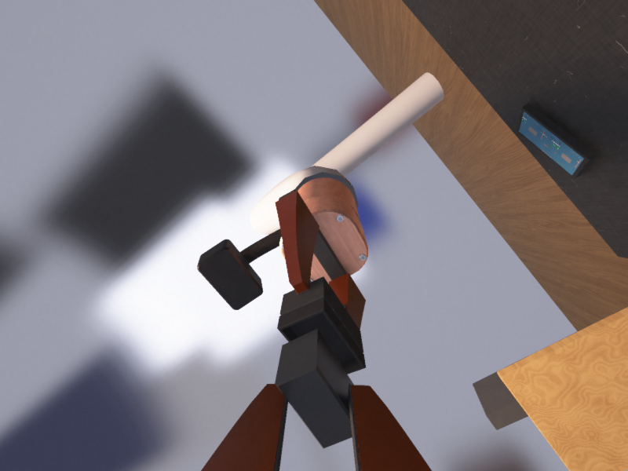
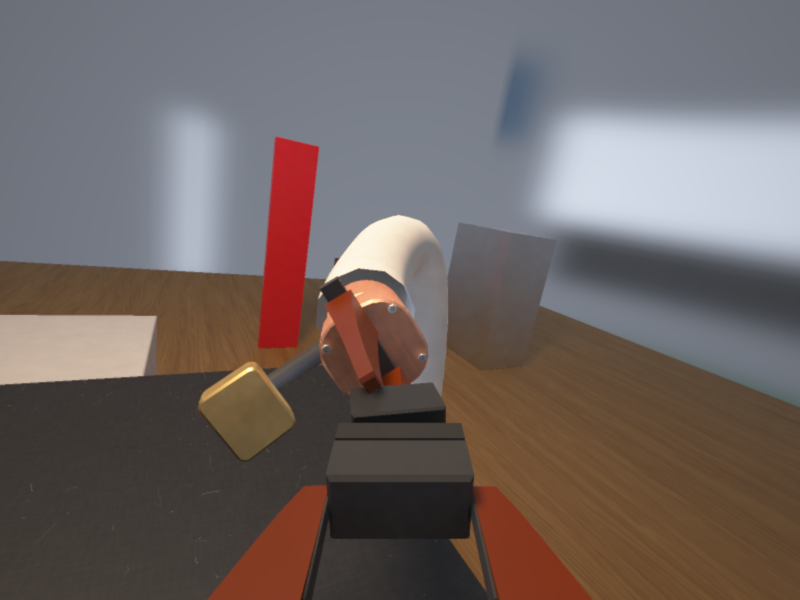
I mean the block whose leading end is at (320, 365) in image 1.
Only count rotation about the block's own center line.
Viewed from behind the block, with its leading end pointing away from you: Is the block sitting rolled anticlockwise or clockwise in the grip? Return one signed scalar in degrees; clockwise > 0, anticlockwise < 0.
-30

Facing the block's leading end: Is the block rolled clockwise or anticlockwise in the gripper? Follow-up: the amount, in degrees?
Clockwise, 30°
